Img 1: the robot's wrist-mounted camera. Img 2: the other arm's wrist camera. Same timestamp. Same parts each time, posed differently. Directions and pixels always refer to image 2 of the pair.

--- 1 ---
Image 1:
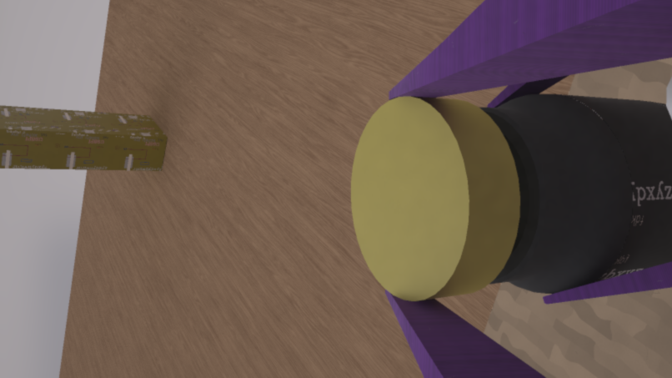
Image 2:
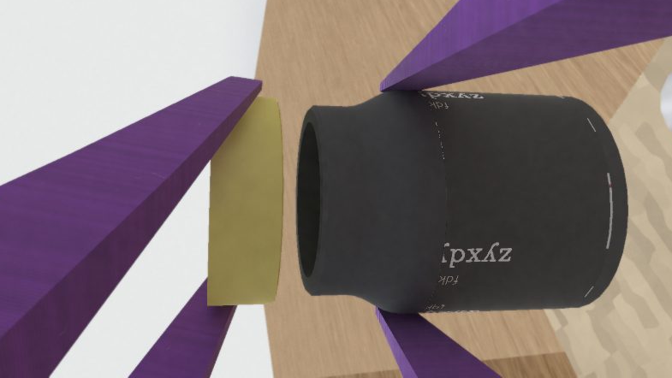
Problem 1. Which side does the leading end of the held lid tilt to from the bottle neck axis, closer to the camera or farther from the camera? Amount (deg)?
0 degrees
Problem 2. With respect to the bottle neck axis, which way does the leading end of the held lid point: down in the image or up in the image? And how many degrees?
0 degrees
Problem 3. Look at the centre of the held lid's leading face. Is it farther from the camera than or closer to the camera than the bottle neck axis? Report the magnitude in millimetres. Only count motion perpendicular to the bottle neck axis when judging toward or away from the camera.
0.0 mm
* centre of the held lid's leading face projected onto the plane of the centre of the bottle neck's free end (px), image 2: (307, 199)

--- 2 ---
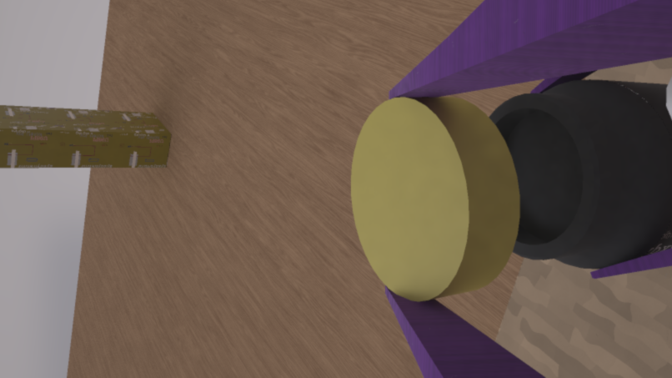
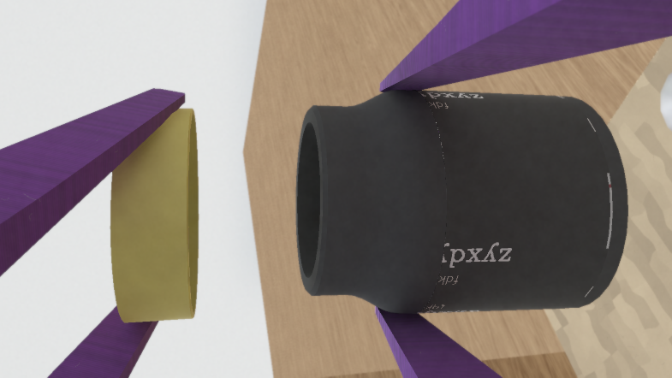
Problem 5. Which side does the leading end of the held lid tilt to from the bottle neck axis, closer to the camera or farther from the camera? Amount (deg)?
closer, 1 degree
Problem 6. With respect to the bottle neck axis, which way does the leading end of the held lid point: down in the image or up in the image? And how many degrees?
up, 2 degrees
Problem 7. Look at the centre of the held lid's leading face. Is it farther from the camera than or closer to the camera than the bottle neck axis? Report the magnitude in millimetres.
farther, 1.8 mm
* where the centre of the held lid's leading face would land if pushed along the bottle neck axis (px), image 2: (306, 211)

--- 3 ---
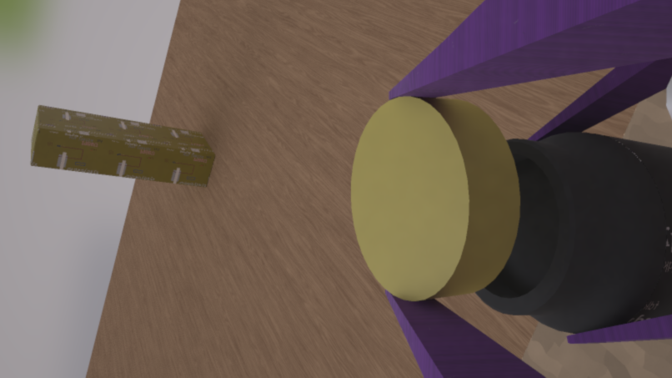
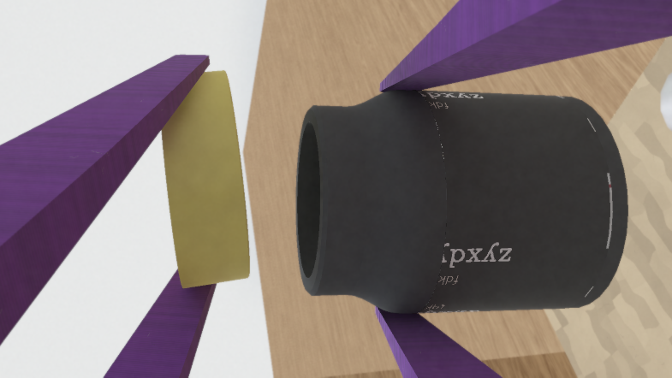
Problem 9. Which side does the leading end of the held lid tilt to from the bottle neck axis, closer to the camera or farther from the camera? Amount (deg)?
farther, 1 degree
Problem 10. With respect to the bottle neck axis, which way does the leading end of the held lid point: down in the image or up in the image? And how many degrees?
up, 8 degrees
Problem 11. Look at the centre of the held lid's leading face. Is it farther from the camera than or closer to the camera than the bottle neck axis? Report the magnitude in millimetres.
closer, 1.2 mm
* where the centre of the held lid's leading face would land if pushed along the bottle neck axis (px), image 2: (308, 174)

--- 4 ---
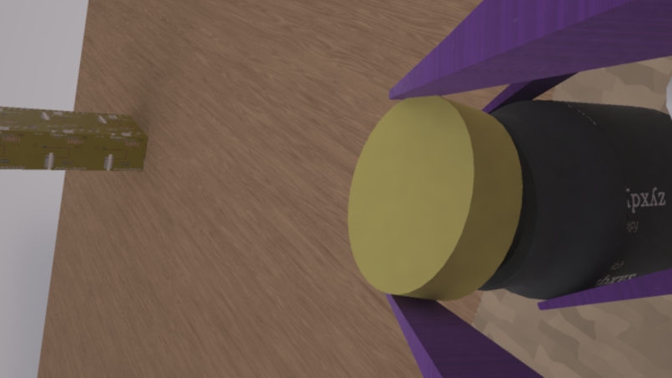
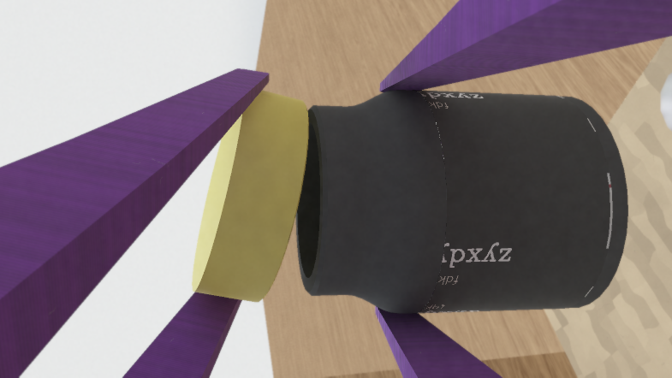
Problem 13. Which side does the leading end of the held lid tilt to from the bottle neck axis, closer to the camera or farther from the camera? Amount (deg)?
farther, 5 degrees
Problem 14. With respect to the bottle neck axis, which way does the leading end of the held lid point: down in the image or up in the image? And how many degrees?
down, 12 degrees
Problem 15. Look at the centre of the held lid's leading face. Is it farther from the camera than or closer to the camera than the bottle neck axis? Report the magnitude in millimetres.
0.0 mm
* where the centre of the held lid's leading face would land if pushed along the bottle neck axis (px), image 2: (307, 198)

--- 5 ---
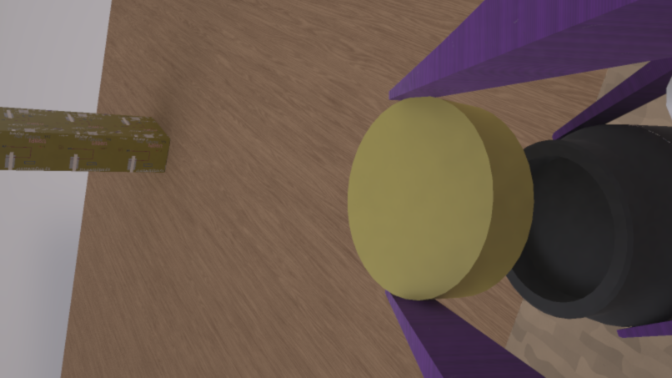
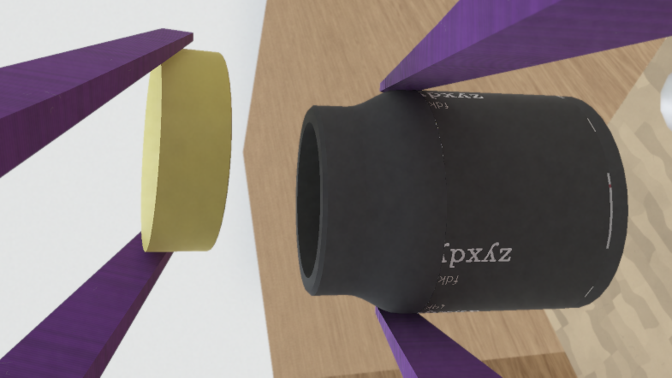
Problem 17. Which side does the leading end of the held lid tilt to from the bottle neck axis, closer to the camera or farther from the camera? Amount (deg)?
farther, 10 degrees
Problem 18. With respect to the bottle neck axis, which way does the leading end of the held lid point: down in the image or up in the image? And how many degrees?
down, 1 degree
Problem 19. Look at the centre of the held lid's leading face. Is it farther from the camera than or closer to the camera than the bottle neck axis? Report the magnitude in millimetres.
farther, 7.2 mm
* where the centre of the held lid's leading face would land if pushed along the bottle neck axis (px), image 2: (303, 152)
